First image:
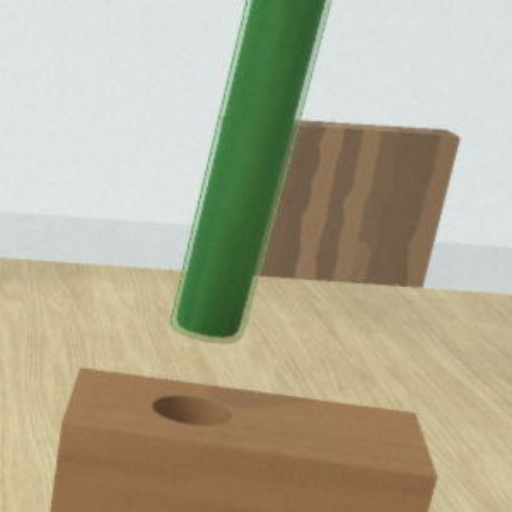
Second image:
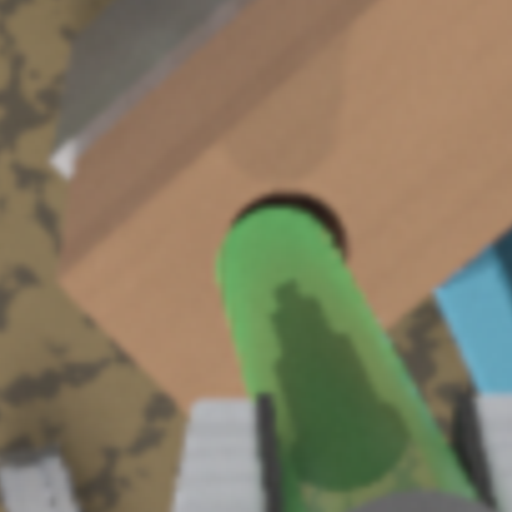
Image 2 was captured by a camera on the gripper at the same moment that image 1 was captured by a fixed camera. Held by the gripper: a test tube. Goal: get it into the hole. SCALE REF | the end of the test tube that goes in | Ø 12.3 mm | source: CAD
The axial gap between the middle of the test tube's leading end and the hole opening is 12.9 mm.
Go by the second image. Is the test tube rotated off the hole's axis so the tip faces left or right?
left
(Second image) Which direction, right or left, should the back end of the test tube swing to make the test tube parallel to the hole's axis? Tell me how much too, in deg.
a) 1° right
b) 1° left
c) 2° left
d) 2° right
c
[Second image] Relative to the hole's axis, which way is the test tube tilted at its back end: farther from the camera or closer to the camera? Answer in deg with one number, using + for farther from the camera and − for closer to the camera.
-4
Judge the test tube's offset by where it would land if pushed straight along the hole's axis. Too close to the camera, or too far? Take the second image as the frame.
Too close.
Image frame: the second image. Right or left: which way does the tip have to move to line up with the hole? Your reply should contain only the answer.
right
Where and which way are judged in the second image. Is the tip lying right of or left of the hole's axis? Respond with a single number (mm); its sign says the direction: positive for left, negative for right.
1.4
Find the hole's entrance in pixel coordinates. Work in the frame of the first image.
[191, 410]
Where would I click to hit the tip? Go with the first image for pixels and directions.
[205, 332]
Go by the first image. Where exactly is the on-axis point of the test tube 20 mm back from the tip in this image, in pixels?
[234, 213]
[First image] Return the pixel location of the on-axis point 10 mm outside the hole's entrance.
[201, 354]
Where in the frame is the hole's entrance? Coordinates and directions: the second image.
[286, 250]
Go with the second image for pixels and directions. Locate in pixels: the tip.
[276, 266]
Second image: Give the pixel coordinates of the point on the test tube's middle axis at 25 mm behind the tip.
[302, 329]
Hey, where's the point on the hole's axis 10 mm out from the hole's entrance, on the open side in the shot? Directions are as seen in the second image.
[293, 278]
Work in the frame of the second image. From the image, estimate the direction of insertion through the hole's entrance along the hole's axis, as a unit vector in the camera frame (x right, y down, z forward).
[-0.03, -0.32, 0.95]
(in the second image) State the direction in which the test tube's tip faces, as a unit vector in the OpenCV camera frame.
[-0.06, -0.25, 0.97]
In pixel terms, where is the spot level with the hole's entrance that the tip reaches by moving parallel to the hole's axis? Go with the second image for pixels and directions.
[268, 231]
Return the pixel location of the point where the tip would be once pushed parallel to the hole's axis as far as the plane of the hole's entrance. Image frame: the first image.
[192, 404]
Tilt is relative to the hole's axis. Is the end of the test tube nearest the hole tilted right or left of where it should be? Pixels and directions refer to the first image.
left
